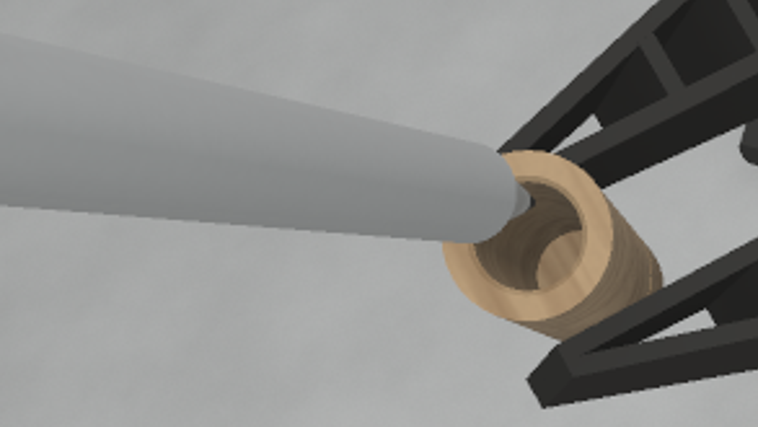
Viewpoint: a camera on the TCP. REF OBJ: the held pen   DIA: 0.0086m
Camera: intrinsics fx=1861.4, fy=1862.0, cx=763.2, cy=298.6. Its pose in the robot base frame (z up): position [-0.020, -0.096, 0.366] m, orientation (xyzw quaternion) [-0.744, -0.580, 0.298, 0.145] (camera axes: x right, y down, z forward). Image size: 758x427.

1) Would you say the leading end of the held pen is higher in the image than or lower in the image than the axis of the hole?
higher

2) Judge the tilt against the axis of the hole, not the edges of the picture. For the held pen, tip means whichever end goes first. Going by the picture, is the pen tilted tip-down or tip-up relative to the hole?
tip-up

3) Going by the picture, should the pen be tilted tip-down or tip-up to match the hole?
tip-down

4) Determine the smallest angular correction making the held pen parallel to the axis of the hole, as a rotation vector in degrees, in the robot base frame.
[-9, -1, 6]

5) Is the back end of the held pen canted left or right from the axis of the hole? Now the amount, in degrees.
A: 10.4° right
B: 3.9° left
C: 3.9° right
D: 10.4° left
D

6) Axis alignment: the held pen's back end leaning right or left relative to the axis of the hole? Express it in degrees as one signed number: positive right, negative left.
-10.4

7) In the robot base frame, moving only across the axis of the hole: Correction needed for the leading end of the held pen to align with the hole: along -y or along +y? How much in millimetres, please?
-y, 1 mm

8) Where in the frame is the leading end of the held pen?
(531, 202)

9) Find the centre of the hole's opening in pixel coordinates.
(527, 235)

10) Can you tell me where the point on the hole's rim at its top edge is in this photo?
(527, 180)

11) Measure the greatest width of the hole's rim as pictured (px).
110 px

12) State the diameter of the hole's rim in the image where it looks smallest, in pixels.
108 px

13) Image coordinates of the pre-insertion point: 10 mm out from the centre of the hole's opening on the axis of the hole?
(510, 223)

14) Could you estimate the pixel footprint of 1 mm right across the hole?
10.6

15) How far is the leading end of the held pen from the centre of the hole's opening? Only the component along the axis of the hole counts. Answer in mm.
Hard to tell when looking along the axis: probably 0 to 13 mm. A look from the side would settle it.

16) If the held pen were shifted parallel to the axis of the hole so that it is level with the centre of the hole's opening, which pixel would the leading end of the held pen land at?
(535, 205)

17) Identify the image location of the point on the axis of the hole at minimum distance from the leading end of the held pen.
(523, 233)
